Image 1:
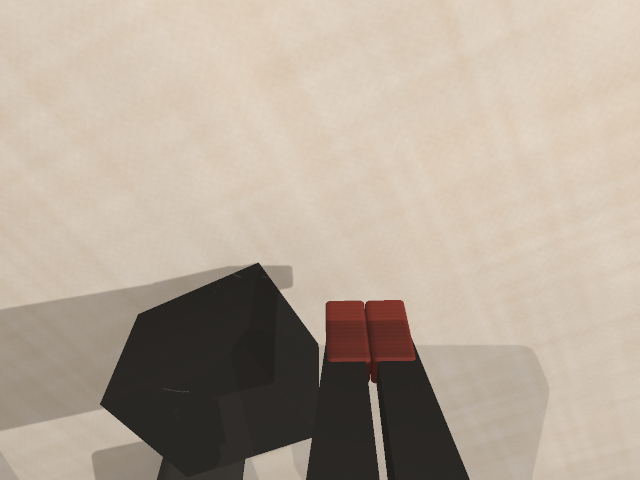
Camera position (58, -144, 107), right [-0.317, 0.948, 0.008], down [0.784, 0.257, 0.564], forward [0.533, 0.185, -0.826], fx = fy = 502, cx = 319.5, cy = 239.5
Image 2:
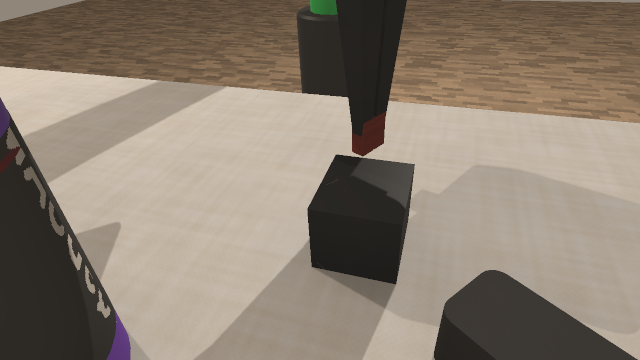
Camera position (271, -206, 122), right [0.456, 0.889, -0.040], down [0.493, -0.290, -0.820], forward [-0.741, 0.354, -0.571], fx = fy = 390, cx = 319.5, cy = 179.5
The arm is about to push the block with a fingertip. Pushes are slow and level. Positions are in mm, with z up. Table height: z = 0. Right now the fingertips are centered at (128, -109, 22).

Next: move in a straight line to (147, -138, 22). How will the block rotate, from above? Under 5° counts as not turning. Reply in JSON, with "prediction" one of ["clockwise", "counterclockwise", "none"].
{"prediction": "counterclockwise"}
